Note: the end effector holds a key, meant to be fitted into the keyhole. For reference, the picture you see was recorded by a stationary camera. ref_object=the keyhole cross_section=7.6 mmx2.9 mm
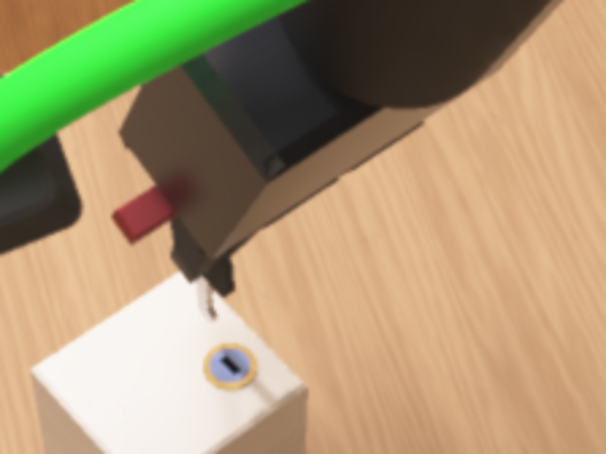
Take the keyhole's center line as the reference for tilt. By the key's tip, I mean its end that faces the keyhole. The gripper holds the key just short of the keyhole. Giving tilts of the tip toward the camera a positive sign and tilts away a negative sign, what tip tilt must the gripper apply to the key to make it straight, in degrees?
+9°
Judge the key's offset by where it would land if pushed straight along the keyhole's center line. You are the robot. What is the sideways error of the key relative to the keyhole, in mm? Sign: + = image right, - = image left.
-6.4 mm
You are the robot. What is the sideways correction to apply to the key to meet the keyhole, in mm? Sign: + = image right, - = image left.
+6.4 mm
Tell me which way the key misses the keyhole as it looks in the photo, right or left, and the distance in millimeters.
Left, 6.4 millimeters
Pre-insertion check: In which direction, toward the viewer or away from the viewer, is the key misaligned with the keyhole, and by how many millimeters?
Away from the viewer, 10.5 mm
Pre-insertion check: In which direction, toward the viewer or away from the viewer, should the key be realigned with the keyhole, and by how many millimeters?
Toward the viewer, 10.5 mm
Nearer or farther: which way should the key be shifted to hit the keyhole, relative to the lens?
Nearer
